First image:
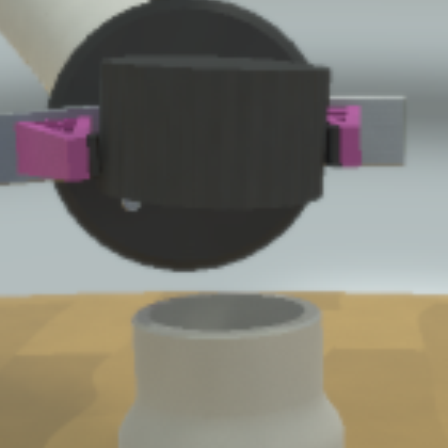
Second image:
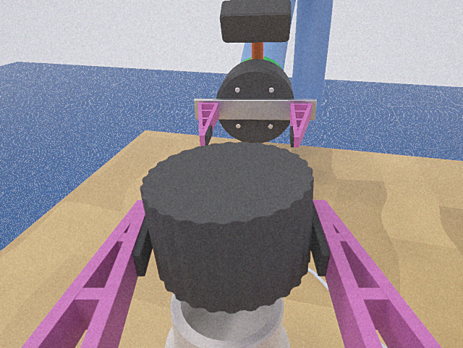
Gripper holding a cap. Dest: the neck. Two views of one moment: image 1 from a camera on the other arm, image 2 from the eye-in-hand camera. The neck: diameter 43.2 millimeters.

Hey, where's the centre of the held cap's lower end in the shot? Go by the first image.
(210, 189)
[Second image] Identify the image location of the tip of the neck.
(227, 298)
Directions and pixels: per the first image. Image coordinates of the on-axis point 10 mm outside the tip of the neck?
(225, 268)
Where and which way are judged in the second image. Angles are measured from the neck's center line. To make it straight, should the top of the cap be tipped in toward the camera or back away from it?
It should be tipped 2 degrees in toward the camera.
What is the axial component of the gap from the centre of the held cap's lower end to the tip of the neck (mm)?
28 mm
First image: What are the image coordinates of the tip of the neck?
(226, 311)
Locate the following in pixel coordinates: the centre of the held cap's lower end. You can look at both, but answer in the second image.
(233, 252)
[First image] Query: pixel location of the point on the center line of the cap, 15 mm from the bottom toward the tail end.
(213, 124)
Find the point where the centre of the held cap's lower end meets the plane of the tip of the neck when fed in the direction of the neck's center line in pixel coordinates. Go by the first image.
(214, 307)
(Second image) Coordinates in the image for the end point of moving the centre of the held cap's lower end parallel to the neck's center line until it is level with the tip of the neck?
(233, 308)
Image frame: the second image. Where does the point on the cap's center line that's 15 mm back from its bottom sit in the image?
(229, 214)
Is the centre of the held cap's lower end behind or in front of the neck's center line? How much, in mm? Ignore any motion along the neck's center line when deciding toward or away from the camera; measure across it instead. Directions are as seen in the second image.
In front, 5 mm
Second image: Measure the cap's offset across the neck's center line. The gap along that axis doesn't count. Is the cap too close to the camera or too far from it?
Too close
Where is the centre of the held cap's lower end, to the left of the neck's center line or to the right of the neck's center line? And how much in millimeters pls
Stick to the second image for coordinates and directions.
Right, 2 mm
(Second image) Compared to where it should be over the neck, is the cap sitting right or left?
right
